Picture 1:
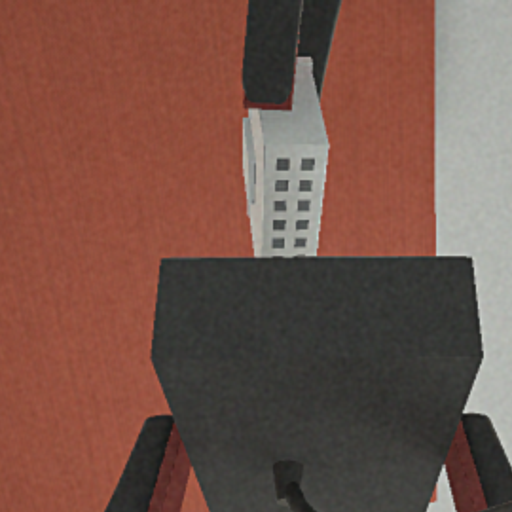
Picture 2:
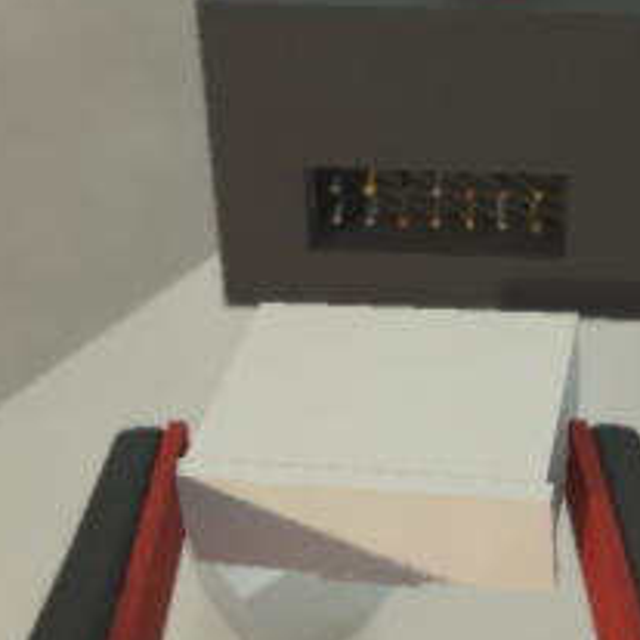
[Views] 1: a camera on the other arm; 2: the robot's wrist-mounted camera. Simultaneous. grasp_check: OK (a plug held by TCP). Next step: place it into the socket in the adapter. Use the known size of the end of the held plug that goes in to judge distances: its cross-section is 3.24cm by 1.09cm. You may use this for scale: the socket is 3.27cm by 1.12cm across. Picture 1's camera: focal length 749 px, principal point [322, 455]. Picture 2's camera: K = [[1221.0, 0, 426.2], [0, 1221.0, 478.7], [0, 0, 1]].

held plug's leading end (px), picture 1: [290, 224]
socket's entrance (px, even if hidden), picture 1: [289, 377]
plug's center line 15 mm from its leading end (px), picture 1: [282, 174]
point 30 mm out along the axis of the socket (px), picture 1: [290, 235]
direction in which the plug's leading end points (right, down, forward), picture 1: [0.13, 0.83, -0.55]
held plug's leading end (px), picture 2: [422, 350]
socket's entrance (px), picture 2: [436, 213]
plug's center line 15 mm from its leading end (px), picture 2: [389, 447]
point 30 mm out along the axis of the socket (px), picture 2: [424, 337]
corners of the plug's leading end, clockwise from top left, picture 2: [263, 301], [578, 312], [580, 398], [282, 383]
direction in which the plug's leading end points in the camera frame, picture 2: [0.20, -0.69, 0.70]
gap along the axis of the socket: 32.5 mm
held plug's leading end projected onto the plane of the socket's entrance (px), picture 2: [435, 213]
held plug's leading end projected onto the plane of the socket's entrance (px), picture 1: [289, 378]
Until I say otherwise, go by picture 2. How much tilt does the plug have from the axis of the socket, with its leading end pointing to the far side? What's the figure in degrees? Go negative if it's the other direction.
-8
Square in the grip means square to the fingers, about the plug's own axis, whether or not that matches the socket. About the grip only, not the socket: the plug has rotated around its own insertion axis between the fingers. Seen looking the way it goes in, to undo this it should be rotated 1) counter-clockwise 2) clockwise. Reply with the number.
2
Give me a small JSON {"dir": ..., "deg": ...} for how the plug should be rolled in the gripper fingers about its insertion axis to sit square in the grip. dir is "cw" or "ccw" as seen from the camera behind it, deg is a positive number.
{"dir": "cw", "deg": 7}
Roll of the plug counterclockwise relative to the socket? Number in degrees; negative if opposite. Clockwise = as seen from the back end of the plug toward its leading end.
6
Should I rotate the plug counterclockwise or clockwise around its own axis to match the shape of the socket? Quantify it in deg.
clockwise, 6 degrees
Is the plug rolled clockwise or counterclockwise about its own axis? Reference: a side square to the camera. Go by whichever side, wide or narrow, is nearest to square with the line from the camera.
counterclockwise
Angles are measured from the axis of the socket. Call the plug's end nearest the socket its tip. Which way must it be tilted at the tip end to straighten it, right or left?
left
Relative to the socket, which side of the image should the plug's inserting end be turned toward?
Left
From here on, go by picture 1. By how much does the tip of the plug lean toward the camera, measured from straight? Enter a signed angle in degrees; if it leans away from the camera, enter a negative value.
9°
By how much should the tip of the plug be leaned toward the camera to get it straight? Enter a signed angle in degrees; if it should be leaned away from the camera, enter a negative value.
-9°
